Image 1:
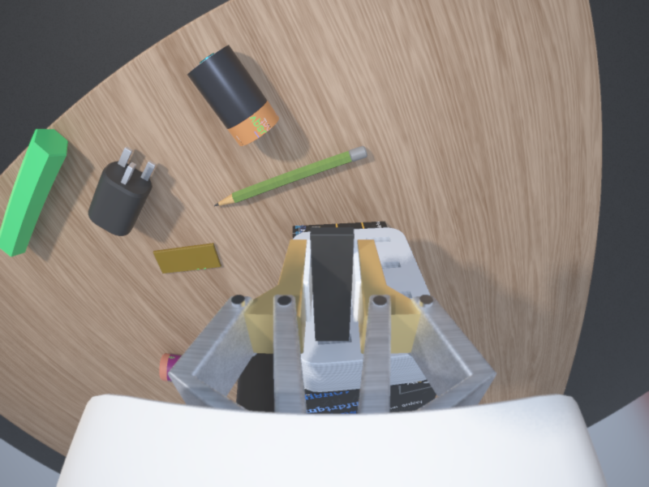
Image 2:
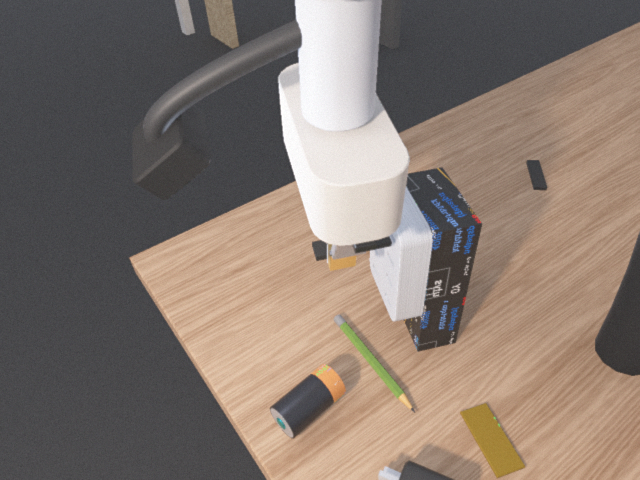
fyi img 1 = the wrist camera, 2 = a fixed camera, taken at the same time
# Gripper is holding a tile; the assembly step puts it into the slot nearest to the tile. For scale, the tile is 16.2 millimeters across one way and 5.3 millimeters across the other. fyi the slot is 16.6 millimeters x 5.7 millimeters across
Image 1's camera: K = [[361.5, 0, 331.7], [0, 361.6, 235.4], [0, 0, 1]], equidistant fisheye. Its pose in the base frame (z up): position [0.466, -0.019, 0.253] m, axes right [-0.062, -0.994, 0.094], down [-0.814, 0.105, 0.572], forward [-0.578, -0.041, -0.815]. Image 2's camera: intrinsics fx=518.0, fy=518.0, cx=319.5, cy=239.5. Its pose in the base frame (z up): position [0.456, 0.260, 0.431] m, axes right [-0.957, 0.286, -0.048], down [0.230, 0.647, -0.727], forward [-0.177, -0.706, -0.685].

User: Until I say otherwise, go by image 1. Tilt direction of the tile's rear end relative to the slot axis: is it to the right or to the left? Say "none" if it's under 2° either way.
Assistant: none

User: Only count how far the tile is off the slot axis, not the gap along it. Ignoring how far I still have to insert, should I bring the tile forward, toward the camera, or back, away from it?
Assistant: I should bring it back.

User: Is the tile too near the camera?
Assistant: Yes

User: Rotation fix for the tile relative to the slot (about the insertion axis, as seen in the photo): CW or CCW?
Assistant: CCW
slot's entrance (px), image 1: (334, 339)
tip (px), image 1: (332, 337)
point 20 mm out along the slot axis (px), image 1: (334, 311)
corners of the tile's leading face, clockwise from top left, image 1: (315, 333), (348, 333), (349, 341), (315, 341)
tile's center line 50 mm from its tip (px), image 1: (332, 255)
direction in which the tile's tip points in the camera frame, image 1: [0.00, 0.82, 0.58]
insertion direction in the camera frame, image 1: [0.00, 0.82, 0.57]
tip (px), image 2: (388, 236)
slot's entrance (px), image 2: (391, 236)
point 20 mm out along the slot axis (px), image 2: (368, 241)
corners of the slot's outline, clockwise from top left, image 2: (388, 227), (395, 240), (395, 245), (388, 232)
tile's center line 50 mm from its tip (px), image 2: (328, 248)
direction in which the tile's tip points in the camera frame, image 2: [0.97, -0.19, 0.13]
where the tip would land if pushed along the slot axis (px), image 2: (392, 236)
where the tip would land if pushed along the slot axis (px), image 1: (332, 341)

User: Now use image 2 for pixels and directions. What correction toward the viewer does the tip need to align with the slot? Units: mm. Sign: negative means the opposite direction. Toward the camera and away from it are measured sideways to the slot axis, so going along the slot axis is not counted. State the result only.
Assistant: -1.9

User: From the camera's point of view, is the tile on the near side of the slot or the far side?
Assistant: The near side.
